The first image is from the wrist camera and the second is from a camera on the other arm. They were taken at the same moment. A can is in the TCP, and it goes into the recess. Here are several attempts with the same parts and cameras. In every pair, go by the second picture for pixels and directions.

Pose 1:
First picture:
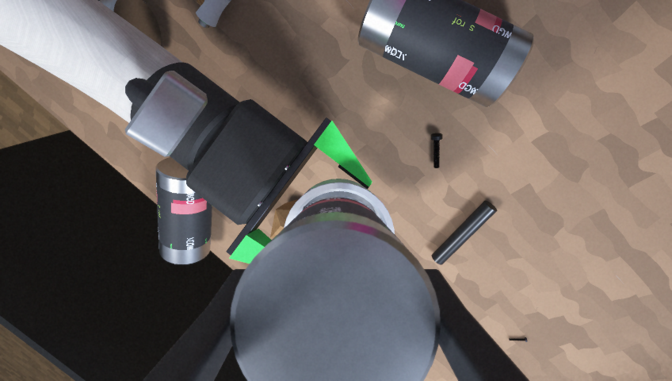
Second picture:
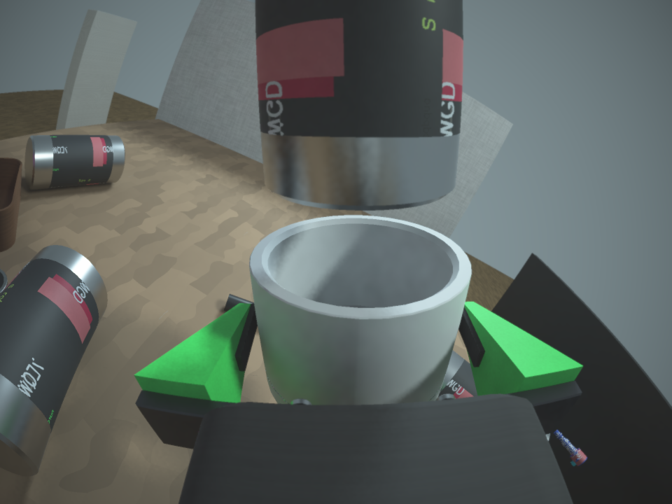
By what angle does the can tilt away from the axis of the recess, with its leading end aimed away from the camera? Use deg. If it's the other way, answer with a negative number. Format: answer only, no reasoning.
2
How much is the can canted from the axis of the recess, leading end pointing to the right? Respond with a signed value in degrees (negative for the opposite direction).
1
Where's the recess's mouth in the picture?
(360, 251)
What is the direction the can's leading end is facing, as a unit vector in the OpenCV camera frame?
[0.02, 0.89, 0.46]

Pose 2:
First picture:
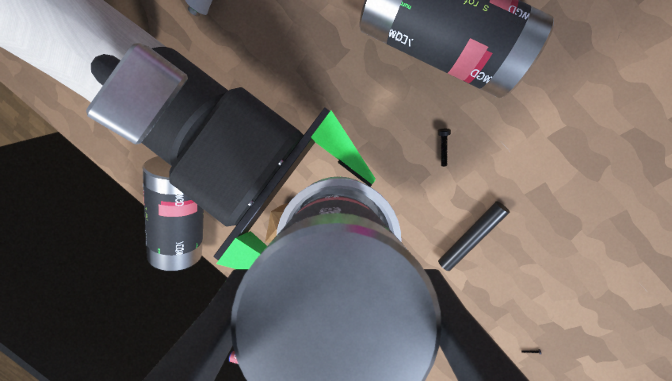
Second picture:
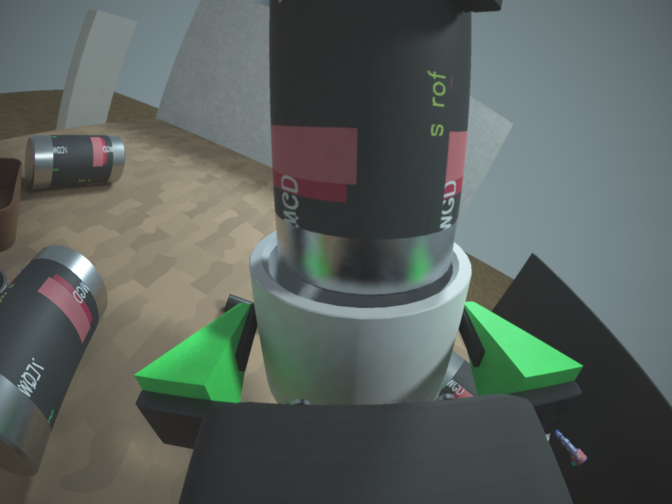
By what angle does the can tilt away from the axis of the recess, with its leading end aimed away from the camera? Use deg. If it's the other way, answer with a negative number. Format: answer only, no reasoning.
0
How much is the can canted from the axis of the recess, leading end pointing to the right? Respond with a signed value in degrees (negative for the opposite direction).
0
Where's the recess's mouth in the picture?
(360, 251)
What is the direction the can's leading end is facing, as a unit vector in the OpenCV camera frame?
[0.00, 0.90, 0.43]

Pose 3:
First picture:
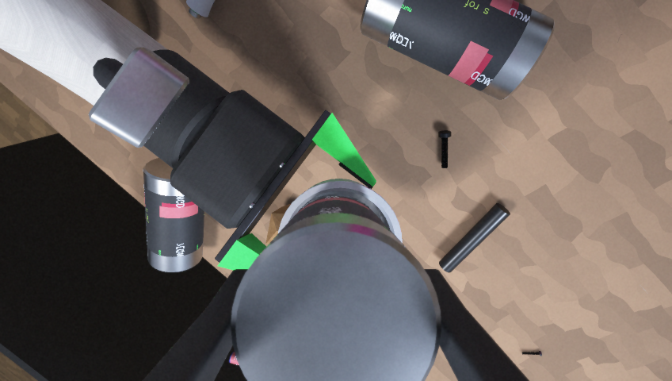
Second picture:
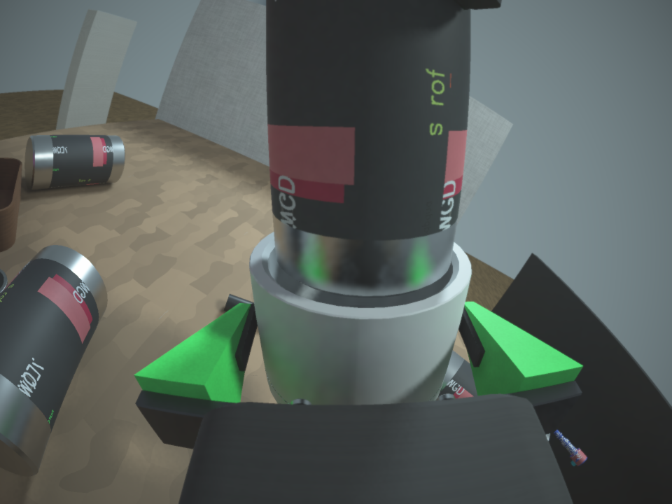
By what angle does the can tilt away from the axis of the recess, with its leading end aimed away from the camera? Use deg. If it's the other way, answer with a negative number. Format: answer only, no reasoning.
0
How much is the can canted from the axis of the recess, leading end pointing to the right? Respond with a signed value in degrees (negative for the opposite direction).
0
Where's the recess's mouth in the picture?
(360, 251)
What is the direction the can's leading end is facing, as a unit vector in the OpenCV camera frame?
[0.00, 0.90, 0.43]

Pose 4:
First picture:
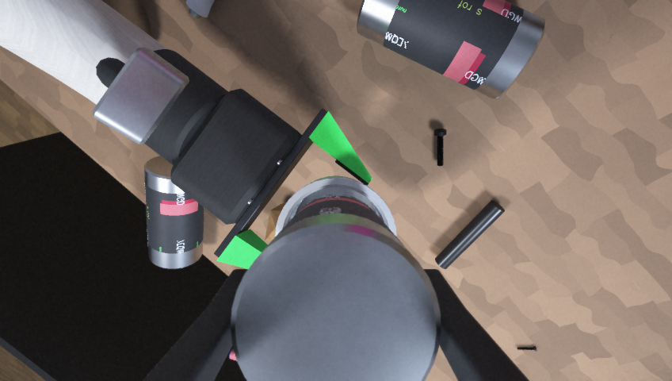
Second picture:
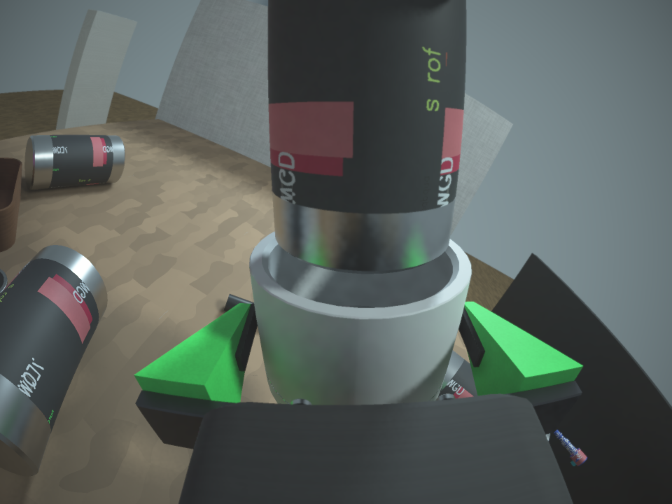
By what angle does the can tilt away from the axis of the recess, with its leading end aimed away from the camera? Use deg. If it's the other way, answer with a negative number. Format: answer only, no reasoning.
0
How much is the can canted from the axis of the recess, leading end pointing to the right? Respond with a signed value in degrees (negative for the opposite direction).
0
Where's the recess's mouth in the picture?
(360, 251)
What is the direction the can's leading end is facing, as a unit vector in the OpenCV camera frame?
[0.00, 0.90, 0.43]

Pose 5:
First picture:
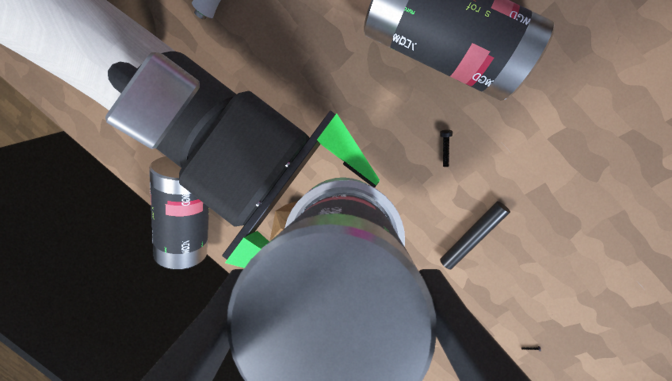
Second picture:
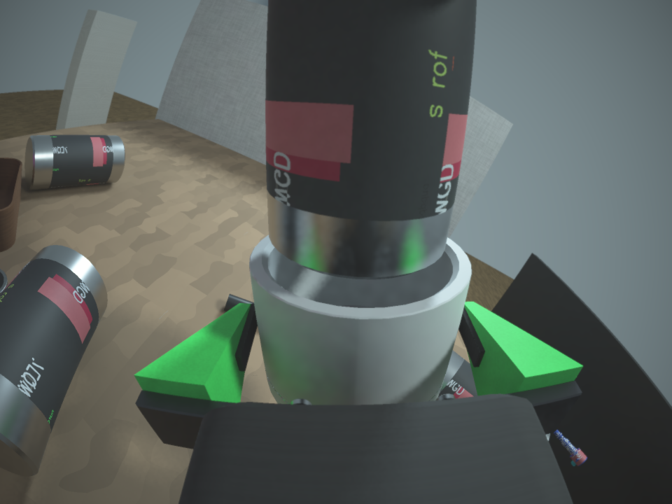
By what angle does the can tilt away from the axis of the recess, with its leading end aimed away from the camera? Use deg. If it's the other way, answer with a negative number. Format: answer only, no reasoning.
3
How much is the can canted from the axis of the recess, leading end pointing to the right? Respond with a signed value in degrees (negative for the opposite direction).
-2
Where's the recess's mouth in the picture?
(360, 251)
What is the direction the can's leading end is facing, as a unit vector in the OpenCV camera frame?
[-0.04, 0.88, 0.47]

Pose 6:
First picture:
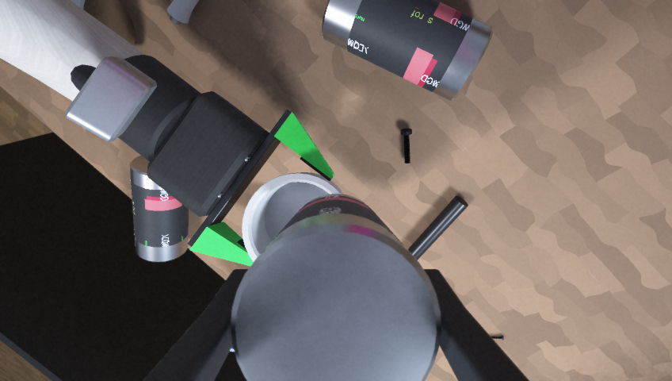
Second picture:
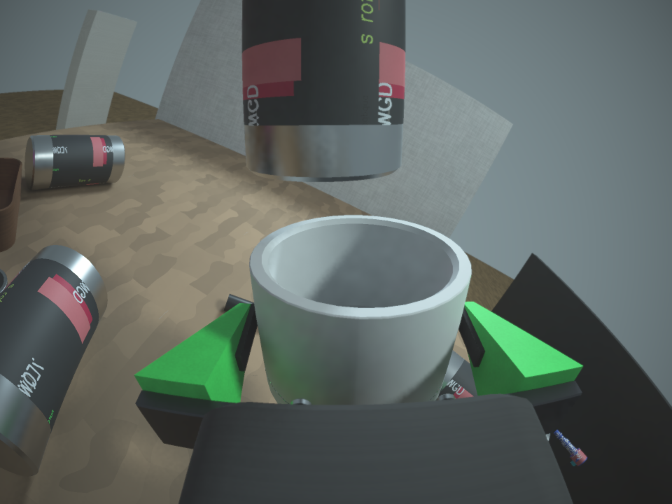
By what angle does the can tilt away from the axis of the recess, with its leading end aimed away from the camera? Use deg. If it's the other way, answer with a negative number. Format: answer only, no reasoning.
0
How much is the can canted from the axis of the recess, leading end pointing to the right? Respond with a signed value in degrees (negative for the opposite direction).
0
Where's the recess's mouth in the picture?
(360, 251)
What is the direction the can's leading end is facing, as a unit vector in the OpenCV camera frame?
[0.00, 0.90, 0.43]
